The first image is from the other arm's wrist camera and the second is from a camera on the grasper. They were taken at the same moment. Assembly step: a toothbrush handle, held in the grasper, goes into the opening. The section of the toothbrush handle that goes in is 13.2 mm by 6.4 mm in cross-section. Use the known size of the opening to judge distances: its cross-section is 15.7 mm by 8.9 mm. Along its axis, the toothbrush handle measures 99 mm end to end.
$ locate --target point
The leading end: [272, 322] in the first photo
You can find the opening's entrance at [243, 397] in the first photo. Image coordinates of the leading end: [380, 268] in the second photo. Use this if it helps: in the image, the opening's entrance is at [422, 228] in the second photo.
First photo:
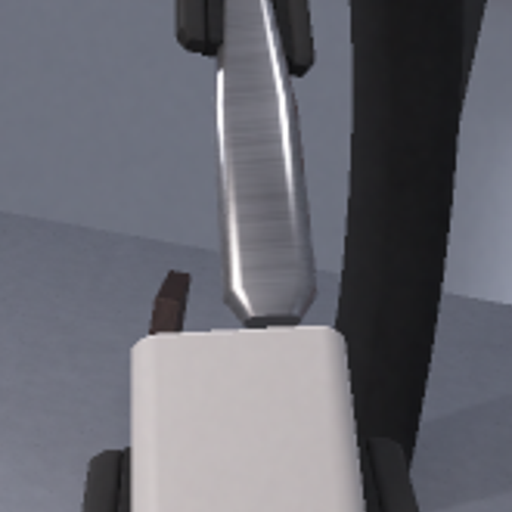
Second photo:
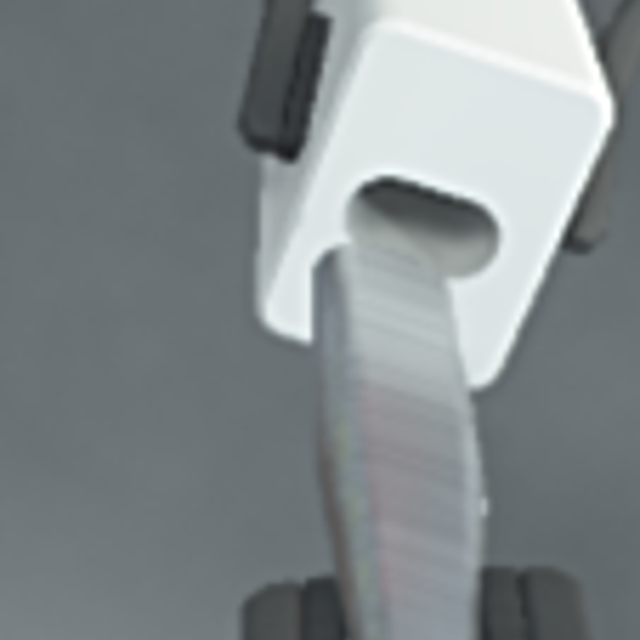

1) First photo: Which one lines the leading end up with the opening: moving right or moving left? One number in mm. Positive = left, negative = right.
5
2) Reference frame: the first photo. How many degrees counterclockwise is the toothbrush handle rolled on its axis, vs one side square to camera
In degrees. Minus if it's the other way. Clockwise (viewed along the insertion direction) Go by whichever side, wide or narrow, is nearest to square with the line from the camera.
1
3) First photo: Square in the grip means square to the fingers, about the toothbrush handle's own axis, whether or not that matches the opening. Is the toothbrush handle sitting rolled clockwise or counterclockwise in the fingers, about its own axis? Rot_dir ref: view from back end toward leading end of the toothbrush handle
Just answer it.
Clockwise
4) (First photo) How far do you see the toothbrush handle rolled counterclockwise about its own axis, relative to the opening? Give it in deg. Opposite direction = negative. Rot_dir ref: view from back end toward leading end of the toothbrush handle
-1
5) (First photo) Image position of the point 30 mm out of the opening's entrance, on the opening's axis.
[231, 209]
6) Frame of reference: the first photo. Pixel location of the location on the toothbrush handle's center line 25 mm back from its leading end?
[259, 174]
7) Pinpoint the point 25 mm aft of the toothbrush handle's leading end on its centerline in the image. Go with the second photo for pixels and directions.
[393, 408]
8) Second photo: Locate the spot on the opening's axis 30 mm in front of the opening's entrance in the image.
[440, 387]
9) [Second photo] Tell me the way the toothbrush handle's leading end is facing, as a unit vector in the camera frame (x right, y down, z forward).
[0.02, -0.44, 0.90]
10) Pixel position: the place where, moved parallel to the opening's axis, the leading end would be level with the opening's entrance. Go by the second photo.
[377, 215]
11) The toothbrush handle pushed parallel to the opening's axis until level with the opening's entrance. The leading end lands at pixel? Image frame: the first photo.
[277, 396]
